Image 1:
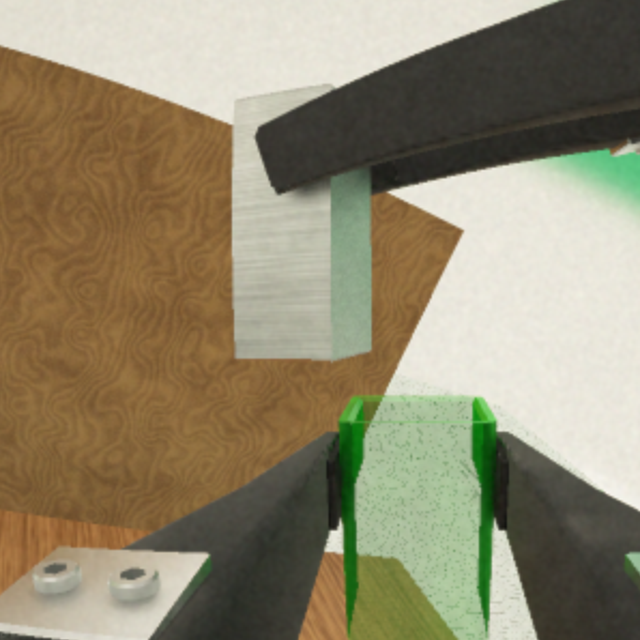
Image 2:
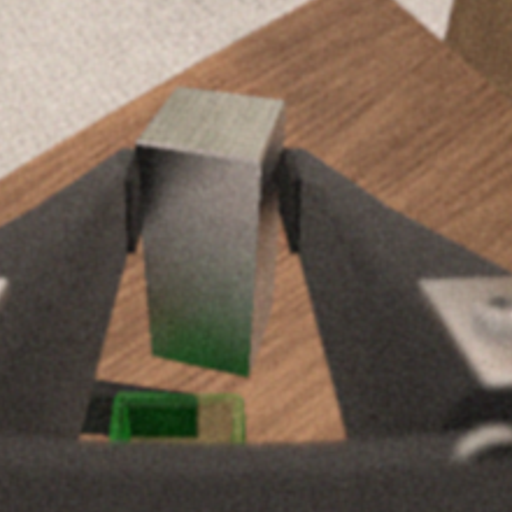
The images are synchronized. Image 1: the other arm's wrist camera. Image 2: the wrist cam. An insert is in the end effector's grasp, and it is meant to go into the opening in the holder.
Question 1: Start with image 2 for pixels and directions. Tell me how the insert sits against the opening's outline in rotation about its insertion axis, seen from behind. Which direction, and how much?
Clockwise, 16 degrees
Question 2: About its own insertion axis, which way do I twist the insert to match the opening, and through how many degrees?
Counterclockwise, through 16 degrees.
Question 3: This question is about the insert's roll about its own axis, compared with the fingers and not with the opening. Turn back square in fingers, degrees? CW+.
-16°
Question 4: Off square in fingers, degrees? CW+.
+16°
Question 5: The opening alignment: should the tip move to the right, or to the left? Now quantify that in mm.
Left, 9 mm
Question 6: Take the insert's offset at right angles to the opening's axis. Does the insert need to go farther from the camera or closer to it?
Closer to the camera, by 25 mm.
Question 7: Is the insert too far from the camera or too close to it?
Too far from the camera, by 25 mm.
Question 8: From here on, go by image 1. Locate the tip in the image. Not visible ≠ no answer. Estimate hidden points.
[305, 356]
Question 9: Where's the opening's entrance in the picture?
[417, 407]
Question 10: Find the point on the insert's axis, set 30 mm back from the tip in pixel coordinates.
[304, 223]
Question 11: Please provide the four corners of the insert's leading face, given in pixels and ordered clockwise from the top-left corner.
[239, 360], [285, 351], [368, 352], [330, 362]
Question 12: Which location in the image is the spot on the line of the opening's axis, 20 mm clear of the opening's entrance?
[417, 313]
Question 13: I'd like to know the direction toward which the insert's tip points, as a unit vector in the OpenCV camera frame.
[0.00, 0.97, 0.25]
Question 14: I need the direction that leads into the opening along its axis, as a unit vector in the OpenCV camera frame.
[0.00, 0.97, 0.25]
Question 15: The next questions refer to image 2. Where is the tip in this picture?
[214, 334]
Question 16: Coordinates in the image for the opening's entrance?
[177, 445]
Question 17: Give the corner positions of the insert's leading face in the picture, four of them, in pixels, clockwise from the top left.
[184, 294], [269, 311], [247, 377], [155, 356]
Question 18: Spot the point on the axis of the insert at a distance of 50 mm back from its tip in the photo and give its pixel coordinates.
[214, 156]
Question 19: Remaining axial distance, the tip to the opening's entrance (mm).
10 mm
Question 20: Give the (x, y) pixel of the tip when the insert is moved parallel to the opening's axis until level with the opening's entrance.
[214, 362]
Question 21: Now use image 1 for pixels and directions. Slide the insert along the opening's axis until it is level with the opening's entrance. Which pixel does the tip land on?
[307, 401]
